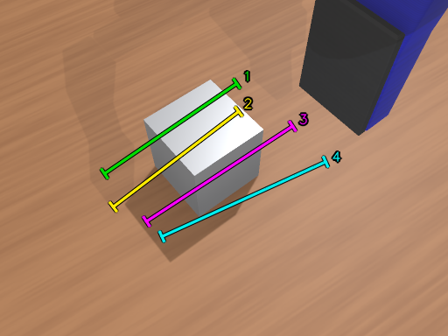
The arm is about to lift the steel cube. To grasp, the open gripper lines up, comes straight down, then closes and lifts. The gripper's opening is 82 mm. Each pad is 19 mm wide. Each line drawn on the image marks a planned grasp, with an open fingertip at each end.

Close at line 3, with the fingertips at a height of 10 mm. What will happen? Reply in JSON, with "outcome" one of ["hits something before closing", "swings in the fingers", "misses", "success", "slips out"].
{"outcome": "success"}
